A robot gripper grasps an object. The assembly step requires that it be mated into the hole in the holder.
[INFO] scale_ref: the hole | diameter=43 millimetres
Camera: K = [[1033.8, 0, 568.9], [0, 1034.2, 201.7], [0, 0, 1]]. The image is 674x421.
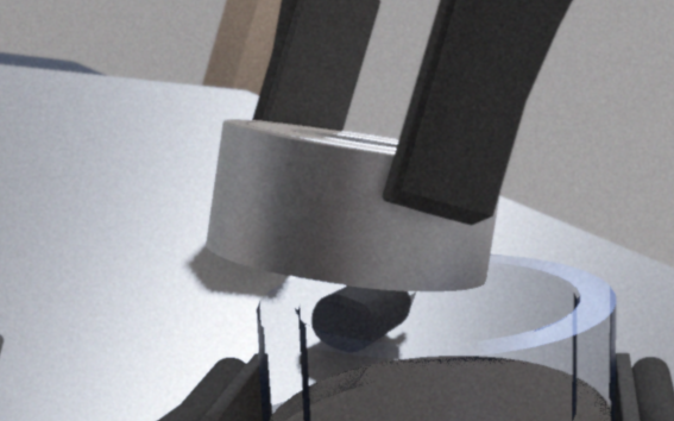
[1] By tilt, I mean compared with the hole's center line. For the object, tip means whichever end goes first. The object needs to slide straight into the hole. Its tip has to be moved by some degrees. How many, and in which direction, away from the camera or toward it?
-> 5 degrees, away from the camera.
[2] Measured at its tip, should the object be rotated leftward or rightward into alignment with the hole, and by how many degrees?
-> Rightward, 10°
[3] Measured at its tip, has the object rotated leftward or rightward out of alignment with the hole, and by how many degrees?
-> Leftward, 10°
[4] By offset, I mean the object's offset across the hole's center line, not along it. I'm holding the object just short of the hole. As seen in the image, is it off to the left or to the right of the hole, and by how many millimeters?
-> To the left, 13.5 mm
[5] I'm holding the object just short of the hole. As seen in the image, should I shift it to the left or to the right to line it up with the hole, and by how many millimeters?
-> To the right, 13.5 mm
